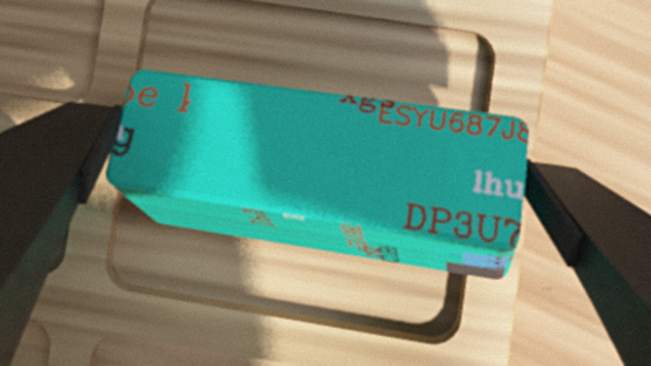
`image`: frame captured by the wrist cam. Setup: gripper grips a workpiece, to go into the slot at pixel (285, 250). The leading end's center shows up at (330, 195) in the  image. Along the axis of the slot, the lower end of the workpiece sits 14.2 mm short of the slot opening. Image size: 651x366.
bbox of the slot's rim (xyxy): [101, 155, 475, 349]
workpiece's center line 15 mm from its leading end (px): (319, 170)
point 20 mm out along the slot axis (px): (277, 273)
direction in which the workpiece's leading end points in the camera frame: [0.18, 0.43, 0.89]
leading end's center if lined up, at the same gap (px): (280, 266)
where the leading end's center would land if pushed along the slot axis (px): (331, 185)
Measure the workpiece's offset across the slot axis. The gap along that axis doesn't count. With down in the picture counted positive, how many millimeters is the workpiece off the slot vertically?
-11.6 mm
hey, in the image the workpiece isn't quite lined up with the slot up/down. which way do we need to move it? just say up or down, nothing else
down
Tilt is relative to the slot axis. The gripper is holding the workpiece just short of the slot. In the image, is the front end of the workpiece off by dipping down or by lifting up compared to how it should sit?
down
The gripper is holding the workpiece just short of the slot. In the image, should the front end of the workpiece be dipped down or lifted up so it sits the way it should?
up
